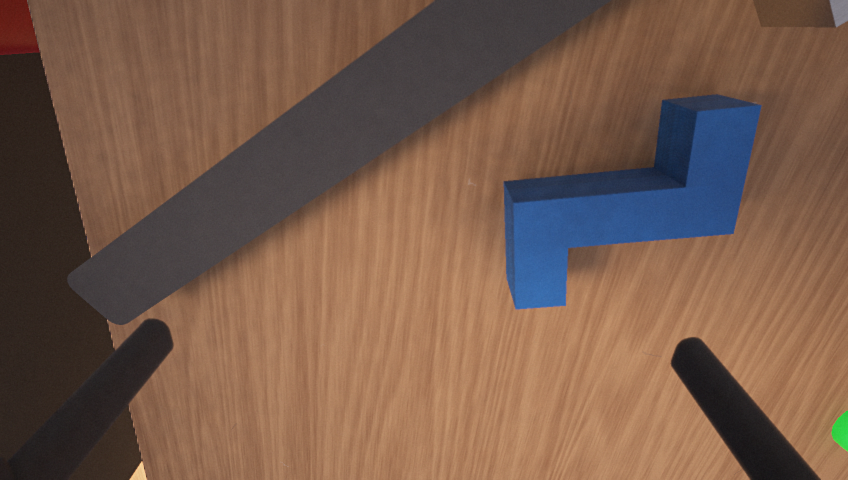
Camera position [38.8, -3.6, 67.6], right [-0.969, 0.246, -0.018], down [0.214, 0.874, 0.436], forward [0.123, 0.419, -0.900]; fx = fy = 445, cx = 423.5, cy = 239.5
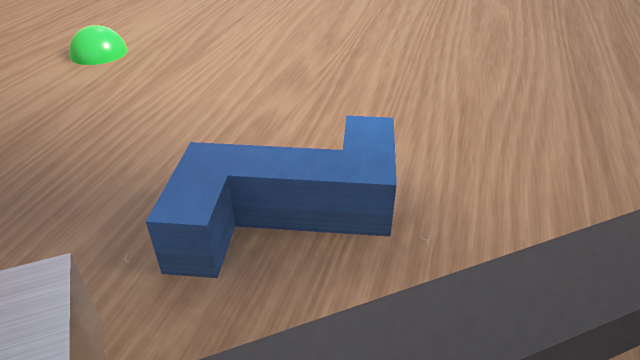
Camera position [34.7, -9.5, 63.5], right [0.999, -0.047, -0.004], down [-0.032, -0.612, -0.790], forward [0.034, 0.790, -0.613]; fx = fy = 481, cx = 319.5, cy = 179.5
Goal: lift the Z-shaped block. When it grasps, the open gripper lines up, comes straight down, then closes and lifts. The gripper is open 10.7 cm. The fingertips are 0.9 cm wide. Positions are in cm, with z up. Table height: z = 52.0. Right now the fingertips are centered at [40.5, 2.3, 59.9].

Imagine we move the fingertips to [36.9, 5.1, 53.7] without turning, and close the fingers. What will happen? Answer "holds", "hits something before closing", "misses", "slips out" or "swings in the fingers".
holds

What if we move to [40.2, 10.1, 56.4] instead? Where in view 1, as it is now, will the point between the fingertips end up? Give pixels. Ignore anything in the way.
[485, 445]

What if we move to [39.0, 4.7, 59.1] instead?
[504, 383]

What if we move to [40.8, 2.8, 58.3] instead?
[417, 317]

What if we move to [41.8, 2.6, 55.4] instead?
[386, 263]

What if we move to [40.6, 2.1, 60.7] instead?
[411, 357]

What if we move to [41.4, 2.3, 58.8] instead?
[387, 317]
